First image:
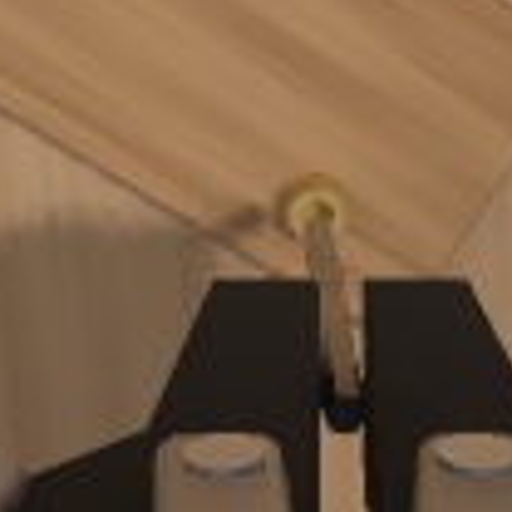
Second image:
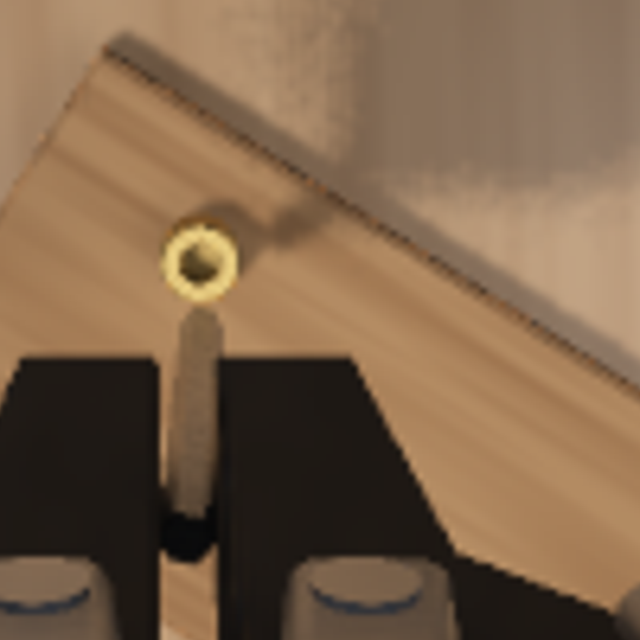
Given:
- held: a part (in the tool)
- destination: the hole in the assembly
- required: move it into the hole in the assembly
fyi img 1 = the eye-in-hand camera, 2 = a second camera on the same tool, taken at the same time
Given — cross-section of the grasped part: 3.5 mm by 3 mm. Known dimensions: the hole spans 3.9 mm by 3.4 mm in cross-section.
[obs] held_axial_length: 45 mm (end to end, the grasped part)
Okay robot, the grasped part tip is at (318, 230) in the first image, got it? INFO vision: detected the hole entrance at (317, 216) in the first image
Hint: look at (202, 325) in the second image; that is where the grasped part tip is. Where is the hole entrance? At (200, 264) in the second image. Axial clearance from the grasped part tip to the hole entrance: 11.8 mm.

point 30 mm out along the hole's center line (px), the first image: (319, 326)
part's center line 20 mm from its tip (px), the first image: (328, 298)
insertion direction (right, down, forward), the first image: [-0.01, -0.24, 0.97]
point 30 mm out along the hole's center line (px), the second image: (207, 347)
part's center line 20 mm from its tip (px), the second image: (196, 403)
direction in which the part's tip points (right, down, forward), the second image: [0.04, -0.14, 0.99]
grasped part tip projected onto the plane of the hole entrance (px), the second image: (199, 294)
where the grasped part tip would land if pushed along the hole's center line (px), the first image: (318, 194)
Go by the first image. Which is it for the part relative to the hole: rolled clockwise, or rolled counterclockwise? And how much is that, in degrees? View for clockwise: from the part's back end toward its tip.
Can't tell exactly from this view: somewhere between 4 degrees counterclockwise and 42 degrees counterclockwise. A closer look or another angle would help.
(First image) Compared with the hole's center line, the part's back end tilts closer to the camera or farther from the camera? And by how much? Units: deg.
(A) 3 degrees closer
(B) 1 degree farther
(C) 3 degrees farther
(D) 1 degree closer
A
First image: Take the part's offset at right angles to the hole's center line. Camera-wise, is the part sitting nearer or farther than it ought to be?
nearer
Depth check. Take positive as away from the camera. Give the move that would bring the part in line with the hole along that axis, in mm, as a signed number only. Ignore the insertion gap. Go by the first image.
+2.6
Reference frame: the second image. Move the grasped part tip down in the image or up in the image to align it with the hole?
up
